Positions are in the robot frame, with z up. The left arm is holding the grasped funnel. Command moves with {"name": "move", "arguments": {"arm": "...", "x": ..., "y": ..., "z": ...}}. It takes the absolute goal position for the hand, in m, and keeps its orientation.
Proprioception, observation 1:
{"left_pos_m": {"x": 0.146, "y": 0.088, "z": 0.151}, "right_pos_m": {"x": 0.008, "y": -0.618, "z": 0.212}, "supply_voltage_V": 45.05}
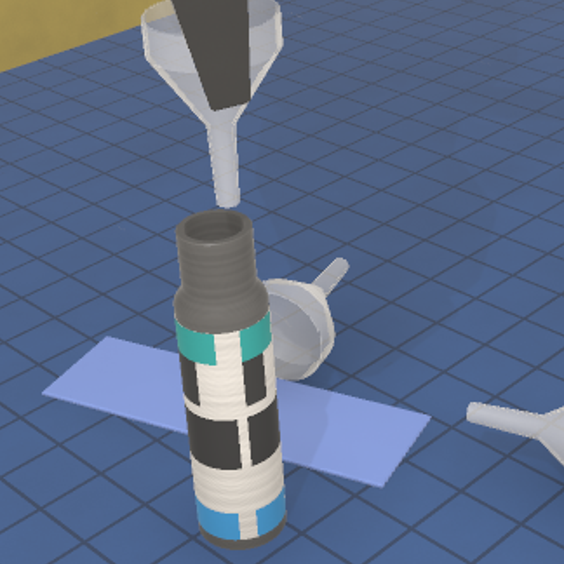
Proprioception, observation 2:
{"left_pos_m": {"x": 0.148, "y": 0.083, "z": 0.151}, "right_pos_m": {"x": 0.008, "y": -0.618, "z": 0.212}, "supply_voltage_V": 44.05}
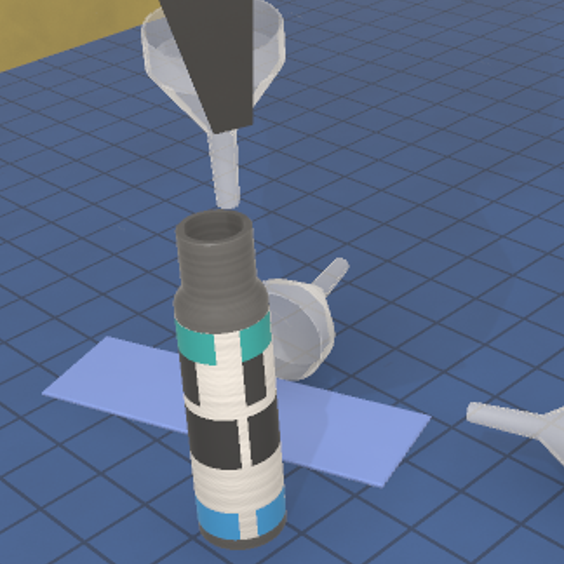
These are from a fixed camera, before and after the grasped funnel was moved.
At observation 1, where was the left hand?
{"x": 0.146, "y": 0.088, "z": 0.151}

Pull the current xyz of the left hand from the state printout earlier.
{"x": 0.148, "y": 0.083, "z": 0.151}

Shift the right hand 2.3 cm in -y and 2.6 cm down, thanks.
{"name": "move", "arguments": {"arm": "right", "x": 0.008, "y": -0.641, "z": 0.186}}
